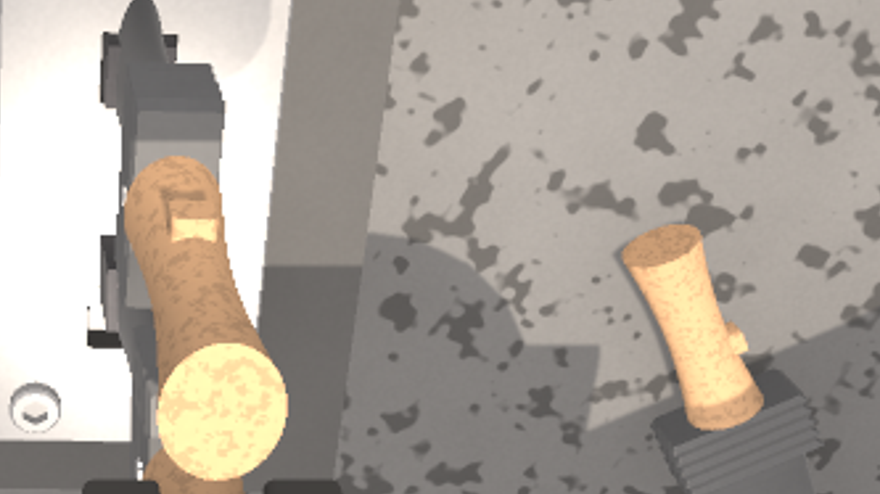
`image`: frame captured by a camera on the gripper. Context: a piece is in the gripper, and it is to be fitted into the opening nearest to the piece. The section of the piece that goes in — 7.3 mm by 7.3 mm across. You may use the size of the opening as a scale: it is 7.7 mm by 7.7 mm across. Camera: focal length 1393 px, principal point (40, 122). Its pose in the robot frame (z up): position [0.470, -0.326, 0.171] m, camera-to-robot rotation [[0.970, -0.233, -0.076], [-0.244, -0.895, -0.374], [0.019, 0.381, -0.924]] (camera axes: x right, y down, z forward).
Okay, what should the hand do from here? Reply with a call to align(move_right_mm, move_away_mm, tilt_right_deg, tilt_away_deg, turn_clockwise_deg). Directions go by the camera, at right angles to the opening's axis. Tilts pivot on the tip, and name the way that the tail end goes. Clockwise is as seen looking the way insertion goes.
align(-2.1, 10.9, -2, 1, 2)

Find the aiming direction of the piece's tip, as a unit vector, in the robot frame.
[-0.04, -0.01, -1.00]

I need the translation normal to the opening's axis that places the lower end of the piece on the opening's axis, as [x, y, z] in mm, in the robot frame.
[-3.1, -10.7, 0.0]

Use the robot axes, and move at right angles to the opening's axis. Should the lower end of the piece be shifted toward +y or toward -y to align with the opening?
-y

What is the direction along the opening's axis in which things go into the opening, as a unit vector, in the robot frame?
[0.00, 0.00, -1.00]

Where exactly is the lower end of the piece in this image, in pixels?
(132, 261)

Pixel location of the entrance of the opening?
(122, 318)

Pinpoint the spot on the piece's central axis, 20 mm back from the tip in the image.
(156, 357)

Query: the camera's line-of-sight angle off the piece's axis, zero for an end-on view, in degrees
28

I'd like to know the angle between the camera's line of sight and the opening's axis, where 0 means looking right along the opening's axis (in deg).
31

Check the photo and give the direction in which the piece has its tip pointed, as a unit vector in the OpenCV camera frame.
[-0.06, -0.36, 0.93]

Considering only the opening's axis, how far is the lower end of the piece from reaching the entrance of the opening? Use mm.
6.9 mm

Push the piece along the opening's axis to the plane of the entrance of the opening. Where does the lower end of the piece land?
(127, 233)
